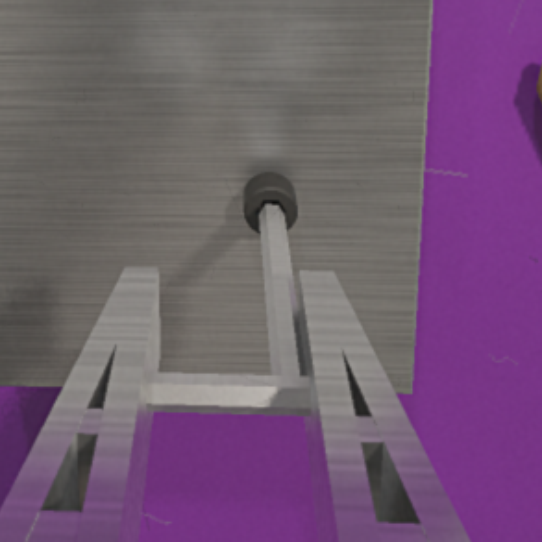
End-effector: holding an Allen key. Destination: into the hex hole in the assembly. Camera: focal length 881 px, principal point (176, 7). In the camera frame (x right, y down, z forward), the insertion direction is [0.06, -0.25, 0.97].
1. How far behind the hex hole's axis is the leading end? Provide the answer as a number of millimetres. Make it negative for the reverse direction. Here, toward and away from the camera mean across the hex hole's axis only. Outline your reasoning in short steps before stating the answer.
Leading end at (271, 214), hex hole at (270, 212)
Gap along the axis ≈ 1.9 mm
Pushed straight in, it lands at (271, 208)
Its miss has a component of 4.1 px toward the viewer
Scale that way ≈ 5.75 px/mm
Offset = 4.1 / 5.75 = 0.7 mm
Answer: -0.7
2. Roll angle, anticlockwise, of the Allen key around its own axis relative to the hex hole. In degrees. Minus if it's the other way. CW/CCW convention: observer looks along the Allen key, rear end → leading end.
-1
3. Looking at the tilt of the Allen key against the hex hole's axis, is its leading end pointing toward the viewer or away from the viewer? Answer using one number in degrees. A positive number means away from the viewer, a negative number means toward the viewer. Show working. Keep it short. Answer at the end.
If it were straight, the Allen key would be seen about 28° from end-on
It's seen about 26° from end-on
Its rear end leans 28 - 26 = 2° toward the viewer, so its leading end points away from the viewer
Answer: 2
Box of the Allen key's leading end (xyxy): [259, 204, 283, 224]
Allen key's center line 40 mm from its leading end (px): (288, 372)
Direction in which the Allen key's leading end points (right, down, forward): [0.06, -0.21, 0.98]
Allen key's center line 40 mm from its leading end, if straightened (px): (288, 385)
